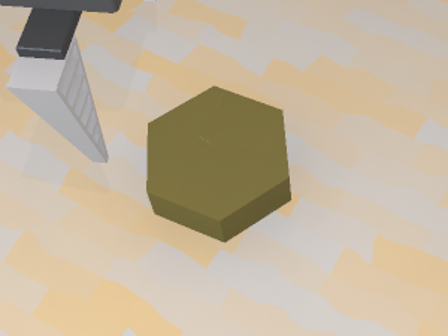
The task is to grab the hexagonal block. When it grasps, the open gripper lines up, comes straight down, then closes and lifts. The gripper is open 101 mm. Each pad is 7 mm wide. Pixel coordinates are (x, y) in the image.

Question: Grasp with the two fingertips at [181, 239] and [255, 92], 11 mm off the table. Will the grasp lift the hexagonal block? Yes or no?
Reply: Yes
